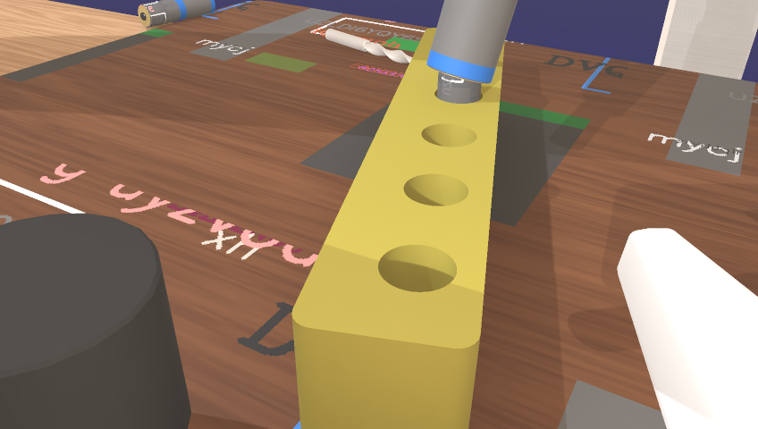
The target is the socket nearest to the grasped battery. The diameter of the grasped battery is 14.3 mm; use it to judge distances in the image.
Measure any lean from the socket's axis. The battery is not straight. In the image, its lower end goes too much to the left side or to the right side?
left
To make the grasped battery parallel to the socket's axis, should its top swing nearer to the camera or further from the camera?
Nearer
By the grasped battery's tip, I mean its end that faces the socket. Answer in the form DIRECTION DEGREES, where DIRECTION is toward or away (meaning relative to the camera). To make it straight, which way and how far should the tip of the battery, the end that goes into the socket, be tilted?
away 13
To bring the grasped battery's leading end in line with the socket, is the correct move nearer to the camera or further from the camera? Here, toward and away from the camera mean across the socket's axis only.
Further
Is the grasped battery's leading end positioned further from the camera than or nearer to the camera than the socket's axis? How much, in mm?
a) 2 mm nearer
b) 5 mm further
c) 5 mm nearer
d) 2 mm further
c
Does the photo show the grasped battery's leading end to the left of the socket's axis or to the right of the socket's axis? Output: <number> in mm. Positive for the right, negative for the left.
3
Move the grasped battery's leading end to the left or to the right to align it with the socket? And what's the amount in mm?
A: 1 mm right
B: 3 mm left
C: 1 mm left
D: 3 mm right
B
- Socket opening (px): (436, 189)
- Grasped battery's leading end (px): (458, 74)
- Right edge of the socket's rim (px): (468, 191)
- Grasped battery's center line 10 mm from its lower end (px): (472, 27)
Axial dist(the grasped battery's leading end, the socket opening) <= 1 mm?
No
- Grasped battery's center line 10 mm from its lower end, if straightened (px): (462, 27)
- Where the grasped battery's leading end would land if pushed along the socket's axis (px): (448, 200)
